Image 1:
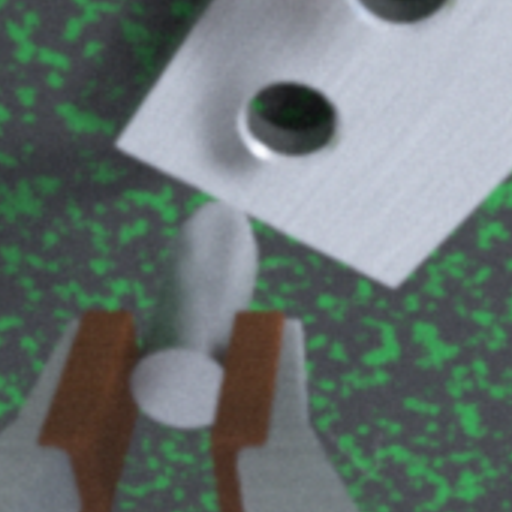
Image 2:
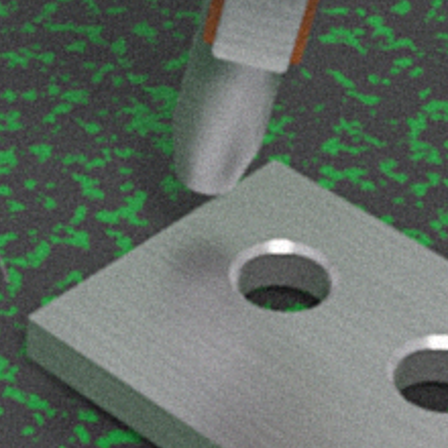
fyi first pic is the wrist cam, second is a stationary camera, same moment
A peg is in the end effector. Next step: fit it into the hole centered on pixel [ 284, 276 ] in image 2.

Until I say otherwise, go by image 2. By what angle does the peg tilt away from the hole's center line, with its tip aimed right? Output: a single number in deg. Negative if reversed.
-10
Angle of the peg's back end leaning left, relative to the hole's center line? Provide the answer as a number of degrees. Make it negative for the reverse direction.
-10
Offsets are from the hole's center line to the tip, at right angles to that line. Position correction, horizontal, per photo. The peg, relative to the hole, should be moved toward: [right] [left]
Right
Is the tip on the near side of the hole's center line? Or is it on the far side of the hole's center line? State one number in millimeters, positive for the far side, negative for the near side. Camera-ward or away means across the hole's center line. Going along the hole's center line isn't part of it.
10.7
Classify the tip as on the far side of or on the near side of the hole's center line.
far side
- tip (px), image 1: (220, 226)
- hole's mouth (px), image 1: (290, 124)
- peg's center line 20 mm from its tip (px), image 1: (200, 314)
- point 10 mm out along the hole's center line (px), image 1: (284, 173)
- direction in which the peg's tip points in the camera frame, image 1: [0.00, -0.63, 0.78]
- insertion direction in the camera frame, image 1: [0.01, -0.75, 0.66]
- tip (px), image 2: (205, 173)
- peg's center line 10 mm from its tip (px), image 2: (221, 113)
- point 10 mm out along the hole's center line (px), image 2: (289, 215)
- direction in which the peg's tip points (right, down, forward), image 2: [-0.18, 0.76, 0.63]
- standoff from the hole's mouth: 7.4 mm
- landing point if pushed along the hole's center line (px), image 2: (203, 218)
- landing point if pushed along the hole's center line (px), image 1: (226, 191)
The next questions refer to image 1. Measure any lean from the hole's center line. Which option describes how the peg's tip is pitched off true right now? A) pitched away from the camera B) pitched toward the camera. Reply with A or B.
A
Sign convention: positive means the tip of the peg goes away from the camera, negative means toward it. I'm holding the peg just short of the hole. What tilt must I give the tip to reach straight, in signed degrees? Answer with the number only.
-10
